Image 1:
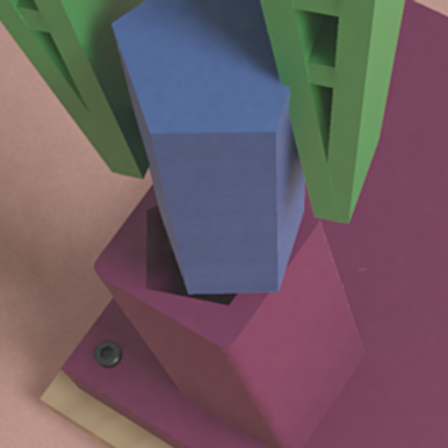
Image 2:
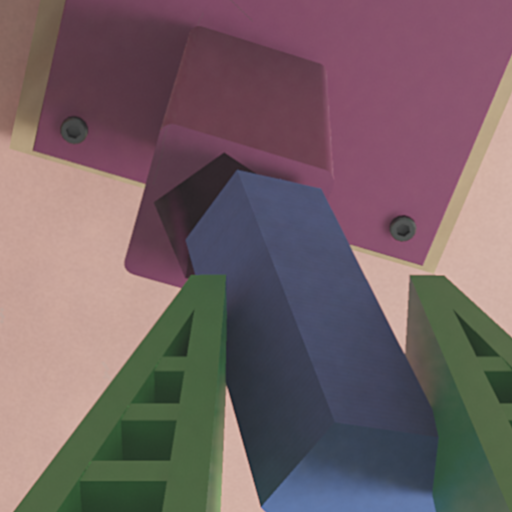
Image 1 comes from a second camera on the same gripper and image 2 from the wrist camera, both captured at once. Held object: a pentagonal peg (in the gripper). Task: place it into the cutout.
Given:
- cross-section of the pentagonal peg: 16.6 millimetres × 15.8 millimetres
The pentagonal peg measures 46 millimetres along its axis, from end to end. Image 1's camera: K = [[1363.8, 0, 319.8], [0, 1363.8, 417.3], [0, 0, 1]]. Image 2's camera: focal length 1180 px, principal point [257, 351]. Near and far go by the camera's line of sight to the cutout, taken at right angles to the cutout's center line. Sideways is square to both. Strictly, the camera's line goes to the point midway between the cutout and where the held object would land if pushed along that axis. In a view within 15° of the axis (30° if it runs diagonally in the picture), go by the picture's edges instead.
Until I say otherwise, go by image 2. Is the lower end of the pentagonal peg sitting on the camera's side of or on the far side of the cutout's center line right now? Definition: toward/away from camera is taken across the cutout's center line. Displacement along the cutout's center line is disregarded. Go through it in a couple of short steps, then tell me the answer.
Image 2: tip at [260, 233], cutout at [226, 223]
Image 1: tip at [232, 234], cutout at [205, 242]
Let g be the gap along the axis, d the offset away from image 2's camera, and s the offset to the right in image 2
s ≈ 4.1 mm
In image 2 it looks 0.5 mm out along the axis: 0.41 g + 0.91 d - 0.03 s = 0.5
In image 1 it looks -0.6 mm out along the axis: 0.51 g - 0.57 d - 0.65 s = -0.6
Solving: g = 3.2 mm, d = -0.8 mm
Final answer: Camera's side

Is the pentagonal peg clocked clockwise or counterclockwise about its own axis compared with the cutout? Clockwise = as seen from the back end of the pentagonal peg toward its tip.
Counterclockwise

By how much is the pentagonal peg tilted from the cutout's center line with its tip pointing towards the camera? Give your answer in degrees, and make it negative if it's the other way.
4

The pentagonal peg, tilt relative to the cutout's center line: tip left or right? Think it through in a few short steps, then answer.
Tip at [260, 233]
30 mm back along its center line: [319, 386]
If it were straight, that would be at [250, 366]
The difference has a component of 71.0 px right
At about 10.56 px/mm, that's 71.0 / 10.56 = 6.7 mm
Its back end leans asin(6.7 / 30) = 13° that way, so its tip points left
Final answer: Left

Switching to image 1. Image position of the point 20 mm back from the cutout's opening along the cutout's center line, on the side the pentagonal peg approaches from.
[160, 156]

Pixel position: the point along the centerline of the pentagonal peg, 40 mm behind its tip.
[215, 82]

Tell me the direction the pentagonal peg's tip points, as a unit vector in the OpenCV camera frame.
[-0.03, 0.20, 0.98]

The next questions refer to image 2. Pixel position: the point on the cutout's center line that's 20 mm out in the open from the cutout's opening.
[216, 303]

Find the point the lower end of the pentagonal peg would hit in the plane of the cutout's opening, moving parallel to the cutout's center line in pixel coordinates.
[261, 221]

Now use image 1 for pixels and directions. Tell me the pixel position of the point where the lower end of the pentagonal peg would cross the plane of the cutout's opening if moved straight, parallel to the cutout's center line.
[238, 247]
